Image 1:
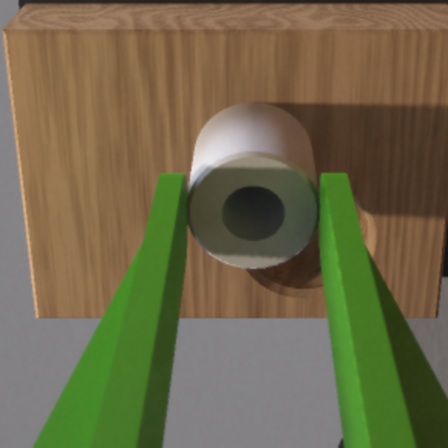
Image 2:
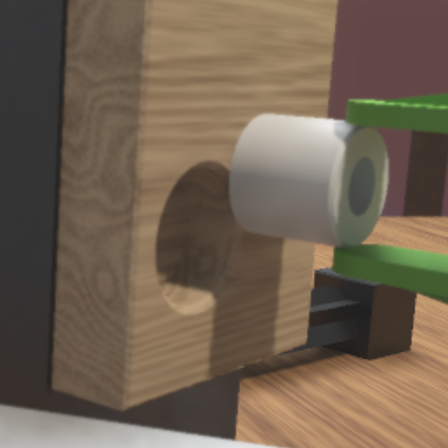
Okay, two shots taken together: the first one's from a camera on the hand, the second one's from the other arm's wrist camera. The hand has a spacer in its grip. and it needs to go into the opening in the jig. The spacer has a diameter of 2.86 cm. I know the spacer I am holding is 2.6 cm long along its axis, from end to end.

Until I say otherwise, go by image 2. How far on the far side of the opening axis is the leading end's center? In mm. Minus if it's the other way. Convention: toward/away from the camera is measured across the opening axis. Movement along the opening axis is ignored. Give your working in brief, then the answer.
Image 2: leading end at (261, 173), opening at (201, 238)
Image 1: leading end at (253, 156), opening at (306, 240)
Let g be the gap along the axis, d the offset away from image 2's camera, and s the offset downward in image 2
s ≈ -16.9 mm
In image 2 it looks 11.3 mm out along the axis: 0.84 g + 0.55 d + 0.02 s = 11.3
In image 1 it looks -20.9 mm out along the axis: 0.54 g - 0.81 d + 0.23 s = -20.9
Solving: g = 0.1 mm, d = 21.1 mm
So: 21.1
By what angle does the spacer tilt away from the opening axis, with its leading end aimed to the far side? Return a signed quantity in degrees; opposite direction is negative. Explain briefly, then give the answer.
If it were straight, the spacer would be seen about 59° from end-on
It's seen about 59° from end-on
Its back end leans 59 - 59 = 0°
So: 0
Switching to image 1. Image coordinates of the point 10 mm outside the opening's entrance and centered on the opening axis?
(309, 263)
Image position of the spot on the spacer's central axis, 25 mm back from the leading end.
(253, 210)
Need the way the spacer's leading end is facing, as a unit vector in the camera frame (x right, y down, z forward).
[0.00, -0.36, 0.93]
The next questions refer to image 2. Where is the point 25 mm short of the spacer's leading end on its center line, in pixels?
(356, 186)
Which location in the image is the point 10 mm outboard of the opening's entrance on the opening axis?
(239, 245)
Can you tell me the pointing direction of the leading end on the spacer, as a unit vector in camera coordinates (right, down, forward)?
[-0.78, -0.16, 0.61]
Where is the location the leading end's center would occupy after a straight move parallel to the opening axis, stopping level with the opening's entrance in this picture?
(261, 173)
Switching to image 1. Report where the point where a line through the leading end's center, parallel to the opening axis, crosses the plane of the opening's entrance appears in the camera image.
(253, 156)
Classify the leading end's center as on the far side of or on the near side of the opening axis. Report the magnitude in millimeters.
near side, 24.4 mm
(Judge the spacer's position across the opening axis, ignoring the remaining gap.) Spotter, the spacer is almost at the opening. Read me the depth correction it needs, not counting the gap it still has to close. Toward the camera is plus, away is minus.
-24.4 mm
